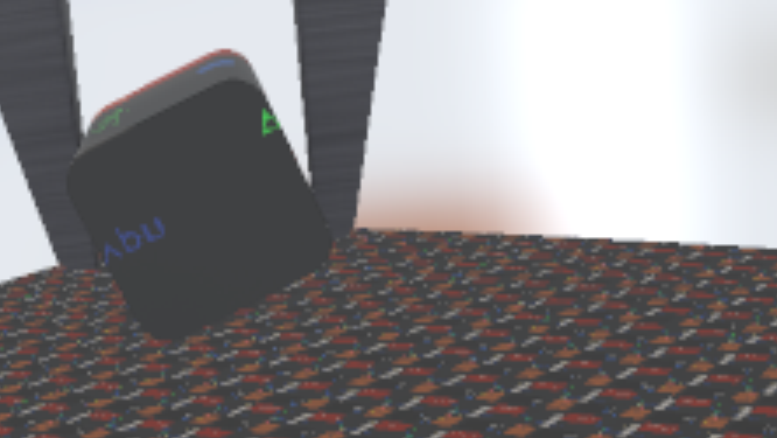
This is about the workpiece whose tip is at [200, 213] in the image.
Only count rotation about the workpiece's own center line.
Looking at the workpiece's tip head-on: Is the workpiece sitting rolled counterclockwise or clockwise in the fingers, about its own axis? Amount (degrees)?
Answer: 20° counterclockwise

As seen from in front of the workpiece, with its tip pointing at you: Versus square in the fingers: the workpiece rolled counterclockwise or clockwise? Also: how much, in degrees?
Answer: 20° counterclockwise

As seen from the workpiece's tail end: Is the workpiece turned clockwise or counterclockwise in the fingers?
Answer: Clockwise

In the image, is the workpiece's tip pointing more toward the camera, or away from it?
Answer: Toward
